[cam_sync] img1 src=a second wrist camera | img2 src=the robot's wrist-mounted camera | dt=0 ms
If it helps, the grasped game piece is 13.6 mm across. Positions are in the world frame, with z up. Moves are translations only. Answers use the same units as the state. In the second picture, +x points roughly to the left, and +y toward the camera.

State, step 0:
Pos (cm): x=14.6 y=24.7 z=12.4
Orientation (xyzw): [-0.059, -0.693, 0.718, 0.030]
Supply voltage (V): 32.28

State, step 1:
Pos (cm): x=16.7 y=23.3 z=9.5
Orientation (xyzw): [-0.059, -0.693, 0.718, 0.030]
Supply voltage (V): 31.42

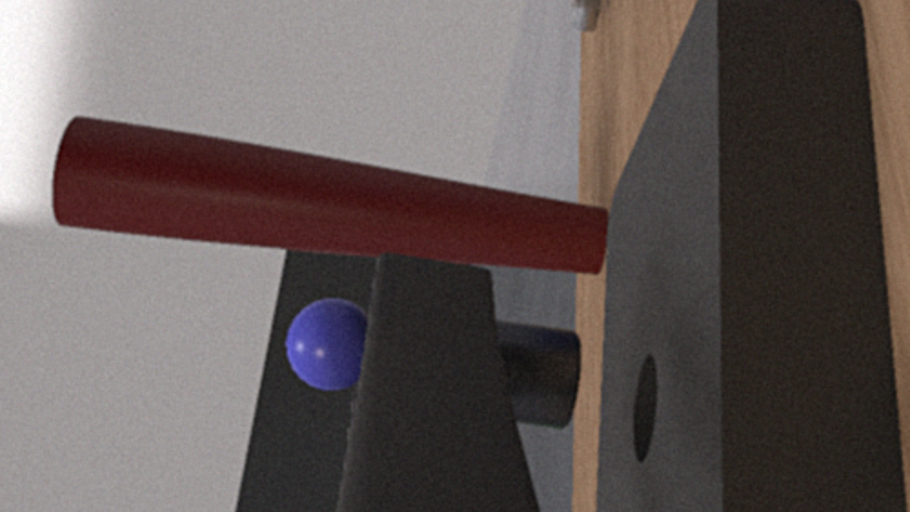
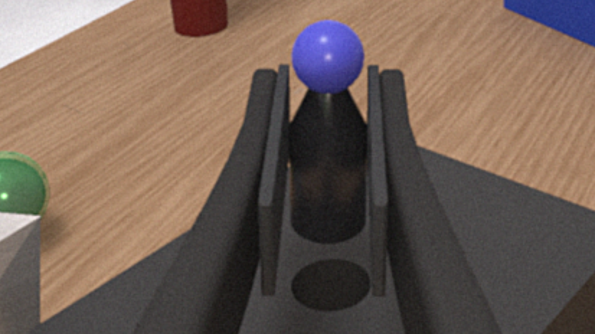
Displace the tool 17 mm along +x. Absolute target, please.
x=18.4 y=23.3 z=9.5

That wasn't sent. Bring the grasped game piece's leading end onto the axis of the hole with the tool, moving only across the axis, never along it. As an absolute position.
x=16.7 y=23.8 z=9.5

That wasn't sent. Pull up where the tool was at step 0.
x=14.6 y=24.7 z=12.4
